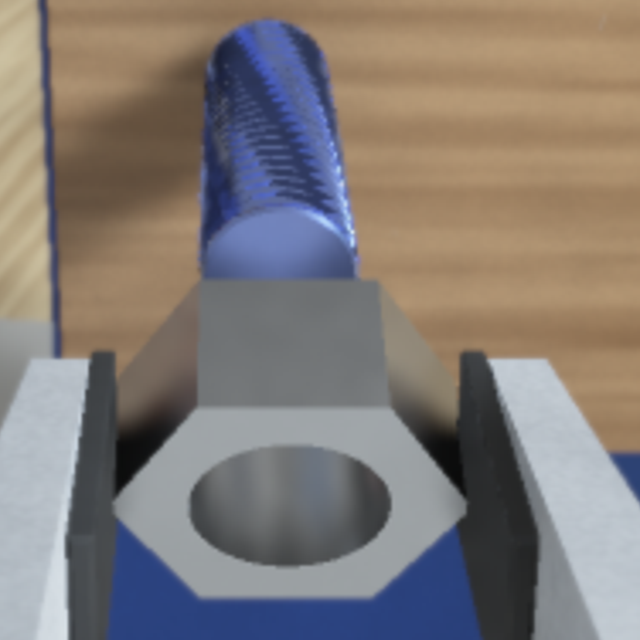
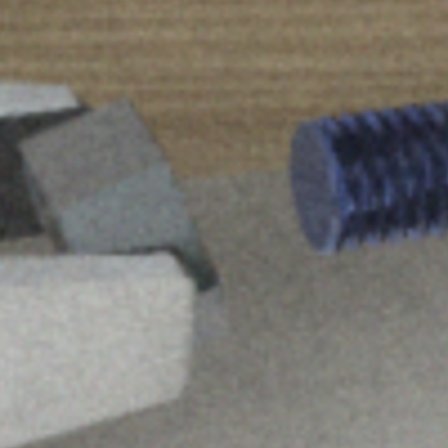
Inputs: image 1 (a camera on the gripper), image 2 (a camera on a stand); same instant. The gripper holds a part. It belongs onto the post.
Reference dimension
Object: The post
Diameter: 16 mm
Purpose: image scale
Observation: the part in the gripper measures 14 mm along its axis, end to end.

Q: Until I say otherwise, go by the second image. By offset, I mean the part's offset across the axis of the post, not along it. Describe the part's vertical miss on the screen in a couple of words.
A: Too far down
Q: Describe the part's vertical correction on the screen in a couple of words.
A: Move it up
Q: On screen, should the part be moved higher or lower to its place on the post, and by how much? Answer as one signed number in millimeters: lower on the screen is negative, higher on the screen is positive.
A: +1.0 mm
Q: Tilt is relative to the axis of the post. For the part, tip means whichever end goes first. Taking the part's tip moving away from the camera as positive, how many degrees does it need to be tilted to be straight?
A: 11°
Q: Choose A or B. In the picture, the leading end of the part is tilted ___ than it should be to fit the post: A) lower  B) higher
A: B
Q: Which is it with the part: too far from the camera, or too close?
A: Too far from the camera, 0.6 mm.
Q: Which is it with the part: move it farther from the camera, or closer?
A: Move it closer to the camera, 0.6 mm.
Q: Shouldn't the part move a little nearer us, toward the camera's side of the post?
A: Yes
